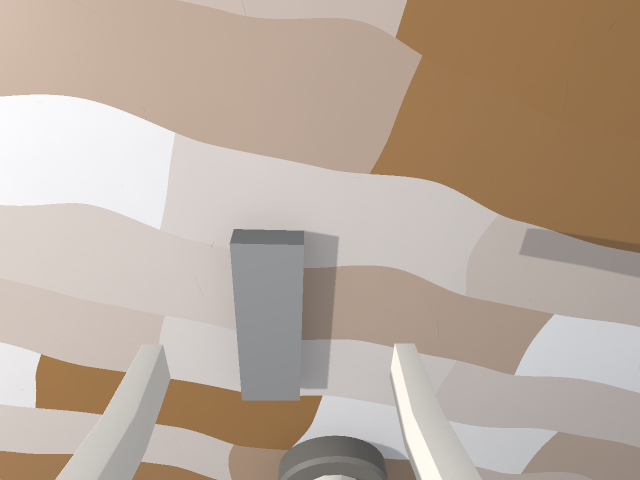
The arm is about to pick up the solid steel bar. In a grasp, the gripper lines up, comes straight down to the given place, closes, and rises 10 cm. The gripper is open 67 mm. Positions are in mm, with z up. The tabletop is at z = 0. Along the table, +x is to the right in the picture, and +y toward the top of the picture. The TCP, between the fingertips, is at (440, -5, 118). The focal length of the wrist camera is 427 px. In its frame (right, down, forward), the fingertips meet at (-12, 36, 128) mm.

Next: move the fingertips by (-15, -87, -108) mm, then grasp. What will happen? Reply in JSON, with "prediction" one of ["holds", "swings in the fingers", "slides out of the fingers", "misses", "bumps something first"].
{"prediction": "holds"}

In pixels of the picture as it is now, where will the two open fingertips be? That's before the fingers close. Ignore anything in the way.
(217, 328) and (325, 327)
